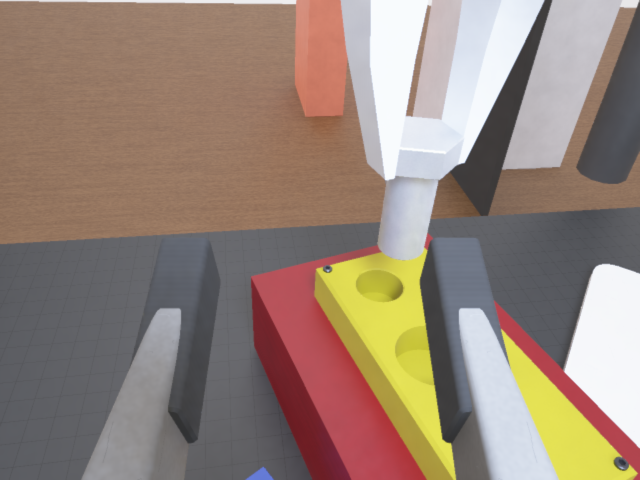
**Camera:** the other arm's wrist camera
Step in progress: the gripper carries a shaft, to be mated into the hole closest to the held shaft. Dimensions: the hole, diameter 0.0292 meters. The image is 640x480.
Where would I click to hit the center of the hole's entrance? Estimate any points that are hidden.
(379, 284)
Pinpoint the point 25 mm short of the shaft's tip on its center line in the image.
(407, 209)
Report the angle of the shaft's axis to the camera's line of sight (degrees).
52.8
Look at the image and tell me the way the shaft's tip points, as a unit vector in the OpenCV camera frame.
[-0.05, 0.79, 0.61]
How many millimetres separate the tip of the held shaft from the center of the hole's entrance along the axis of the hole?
40.8 mm
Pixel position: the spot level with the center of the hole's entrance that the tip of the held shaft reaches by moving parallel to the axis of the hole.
(390, 301)
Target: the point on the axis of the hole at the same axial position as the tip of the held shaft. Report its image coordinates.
(388, 230)
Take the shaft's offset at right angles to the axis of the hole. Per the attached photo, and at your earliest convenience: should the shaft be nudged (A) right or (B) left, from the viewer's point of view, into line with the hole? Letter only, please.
B
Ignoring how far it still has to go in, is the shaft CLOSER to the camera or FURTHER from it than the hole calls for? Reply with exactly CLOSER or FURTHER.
CLOSER
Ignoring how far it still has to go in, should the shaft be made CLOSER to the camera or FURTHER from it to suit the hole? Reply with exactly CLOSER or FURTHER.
FURTHER
